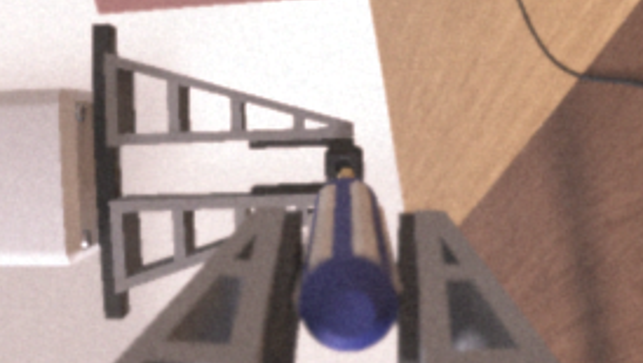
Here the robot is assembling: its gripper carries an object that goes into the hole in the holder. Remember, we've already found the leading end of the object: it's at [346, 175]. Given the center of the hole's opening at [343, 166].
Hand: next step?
Swing the object's tail end 6 degrees toward the top of the picture, pivoting on its leading end. Twist it 3 degrees anticlockwise, as seen from its tail end. Shift the object 1 mm to the left and 1 mm toward the top of the picture. Then push it straight in.
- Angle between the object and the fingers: 22 degrees
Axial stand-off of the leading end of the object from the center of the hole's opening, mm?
Hard to tell when looking along the axis: roughly 12 to 36 mm. A look from the side would settle it.
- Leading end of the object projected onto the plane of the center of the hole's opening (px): [347, 168]
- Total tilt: 6 degrees
